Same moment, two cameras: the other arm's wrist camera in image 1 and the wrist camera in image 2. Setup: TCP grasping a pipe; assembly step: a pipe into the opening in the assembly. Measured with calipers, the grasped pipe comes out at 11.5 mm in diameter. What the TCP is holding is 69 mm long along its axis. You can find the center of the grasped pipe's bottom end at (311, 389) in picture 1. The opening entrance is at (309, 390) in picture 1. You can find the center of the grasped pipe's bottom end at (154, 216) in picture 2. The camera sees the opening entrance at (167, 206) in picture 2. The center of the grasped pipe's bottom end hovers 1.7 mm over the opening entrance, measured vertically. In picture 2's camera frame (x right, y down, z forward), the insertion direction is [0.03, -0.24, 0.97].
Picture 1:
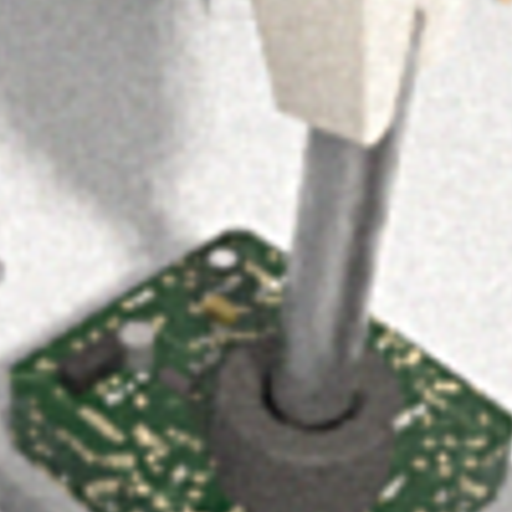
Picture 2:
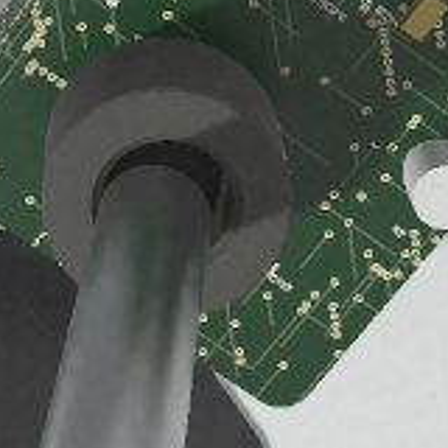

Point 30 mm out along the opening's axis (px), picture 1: (330, 230)
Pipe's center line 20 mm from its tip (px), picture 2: (136, 316)
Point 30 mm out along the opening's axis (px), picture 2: (177, 355)
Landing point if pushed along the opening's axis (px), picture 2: (154, 209)
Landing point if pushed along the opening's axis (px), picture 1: (310, 397)
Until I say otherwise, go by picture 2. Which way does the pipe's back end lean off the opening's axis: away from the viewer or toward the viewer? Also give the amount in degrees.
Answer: 1 degree away
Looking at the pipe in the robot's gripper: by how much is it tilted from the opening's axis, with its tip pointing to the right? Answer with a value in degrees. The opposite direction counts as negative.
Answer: 6
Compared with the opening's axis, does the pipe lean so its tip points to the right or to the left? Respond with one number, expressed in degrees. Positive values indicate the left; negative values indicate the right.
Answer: -6
